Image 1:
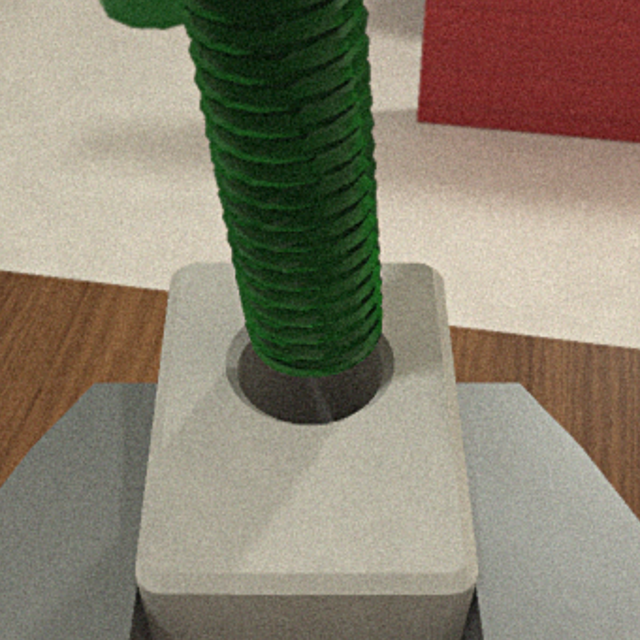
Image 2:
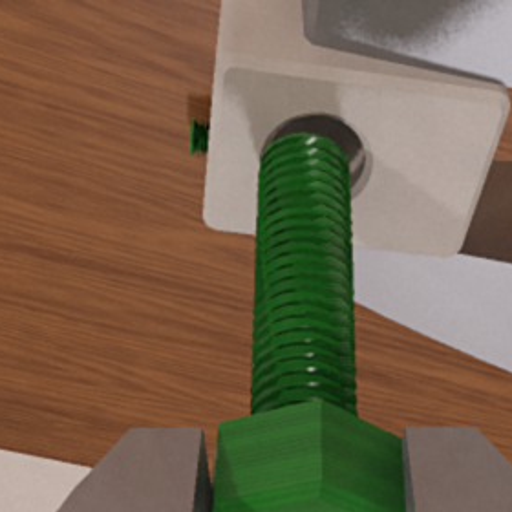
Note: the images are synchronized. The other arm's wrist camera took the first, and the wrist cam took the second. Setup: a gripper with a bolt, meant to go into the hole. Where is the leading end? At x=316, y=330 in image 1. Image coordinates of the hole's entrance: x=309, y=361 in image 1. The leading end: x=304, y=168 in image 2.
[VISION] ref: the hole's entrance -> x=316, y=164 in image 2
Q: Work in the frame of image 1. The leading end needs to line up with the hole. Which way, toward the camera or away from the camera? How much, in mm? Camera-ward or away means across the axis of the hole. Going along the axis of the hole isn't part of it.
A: 1.7 mm toward
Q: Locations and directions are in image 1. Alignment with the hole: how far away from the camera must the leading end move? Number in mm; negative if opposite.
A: -1.7
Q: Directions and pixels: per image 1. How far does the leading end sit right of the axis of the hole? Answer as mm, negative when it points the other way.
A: 0.5
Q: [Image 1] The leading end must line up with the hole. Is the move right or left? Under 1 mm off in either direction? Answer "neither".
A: neither
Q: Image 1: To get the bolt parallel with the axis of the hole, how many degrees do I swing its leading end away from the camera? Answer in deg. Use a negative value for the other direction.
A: -1
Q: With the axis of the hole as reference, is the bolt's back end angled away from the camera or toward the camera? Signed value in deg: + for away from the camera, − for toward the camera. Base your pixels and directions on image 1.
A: -1
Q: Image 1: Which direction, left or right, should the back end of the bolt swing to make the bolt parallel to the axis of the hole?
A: Right
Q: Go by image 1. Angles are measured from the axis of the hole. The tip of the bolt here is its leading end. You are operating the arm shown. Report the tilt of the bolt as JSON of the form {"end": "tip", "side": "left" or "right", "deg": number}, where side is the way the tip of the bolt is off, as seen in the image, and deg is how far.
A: {"end": "tip", "side": "right", "deg": 6}
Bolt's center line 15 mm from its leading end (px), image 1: x=297, y=188
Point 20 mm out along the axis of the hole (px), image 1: x=310, y=165
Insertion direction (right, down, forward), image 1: [0.00, 0.59, 0.80]
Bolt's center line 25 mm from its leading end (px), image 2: x=303, y=317
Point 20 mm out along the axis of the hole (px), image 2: x=317, y=265
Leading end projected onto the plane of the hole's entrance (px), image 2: x=304, y=159
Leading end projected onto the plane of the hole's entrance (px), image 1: x=315, y=347
